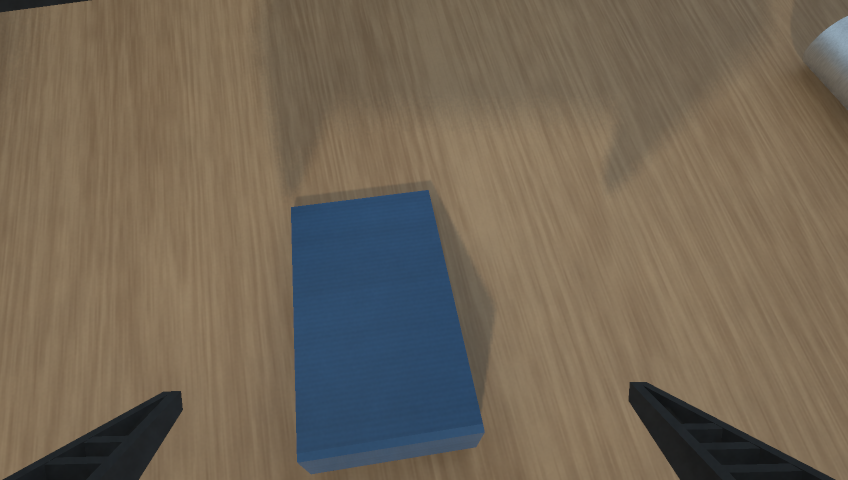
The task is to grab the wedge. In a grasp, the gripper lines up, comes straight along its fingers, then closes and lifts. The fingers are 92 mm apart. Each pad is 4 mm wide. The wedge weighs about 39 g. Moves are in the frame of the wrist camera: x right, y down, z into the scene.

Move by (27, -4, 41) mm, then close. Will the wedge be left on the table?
Yes.

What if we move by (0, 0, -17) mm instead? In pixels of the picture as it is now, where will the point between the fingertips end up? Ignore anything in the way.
(405, 420)

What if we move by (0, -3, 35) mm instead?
(411, 351)

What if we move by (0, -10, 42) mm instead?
(411, 320)

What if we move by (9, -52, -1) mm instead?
(450, 145)

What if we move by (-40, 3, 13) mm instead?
(235, 392)

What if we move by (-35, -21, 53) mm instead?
(291, 279)
